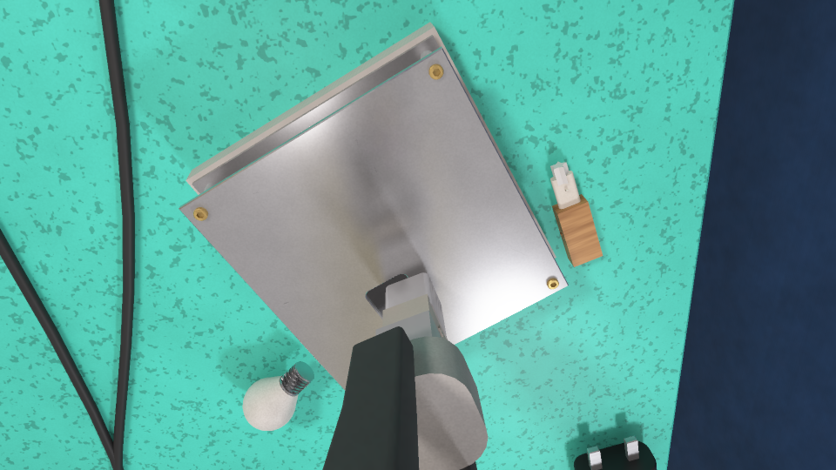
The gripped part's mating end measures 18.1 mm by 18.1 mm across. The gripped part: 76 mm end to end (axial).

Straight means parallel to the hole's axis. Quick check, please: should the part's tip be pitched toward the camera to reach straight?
Yes
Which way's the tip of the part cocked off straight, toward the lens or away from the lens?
Away
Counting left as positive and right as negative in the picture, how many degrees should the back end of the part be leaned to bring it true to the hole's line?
-3°
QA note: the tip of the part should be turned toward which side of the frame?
Left
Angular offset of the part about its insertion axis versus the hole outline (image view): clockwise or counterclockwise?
clockwise
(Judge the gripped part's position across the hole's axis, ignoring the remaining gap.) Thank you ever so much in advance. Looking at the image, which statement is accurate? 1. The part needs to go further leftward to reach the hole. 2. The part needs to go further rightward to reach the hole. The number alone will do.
1
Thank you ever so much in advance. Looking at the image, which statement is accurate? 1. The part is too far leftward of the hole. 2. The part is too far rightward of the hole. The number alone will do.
2
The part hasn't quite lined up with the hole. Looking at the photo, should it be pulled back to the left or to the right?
It should be pulled back to the left.
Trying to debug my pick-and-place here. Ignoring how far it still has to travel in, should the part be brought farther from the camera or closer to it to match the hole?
Farther
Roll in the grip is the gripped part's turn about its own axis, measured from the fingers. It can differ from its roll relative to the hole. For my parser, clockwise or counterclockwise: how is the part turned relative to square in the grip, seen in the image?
clockwise
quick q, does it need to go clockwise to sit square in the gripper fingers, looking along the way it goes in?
no
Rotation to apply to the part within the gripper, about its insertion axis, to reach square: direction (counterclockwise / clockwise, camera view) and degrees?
counterclockwise, 3°
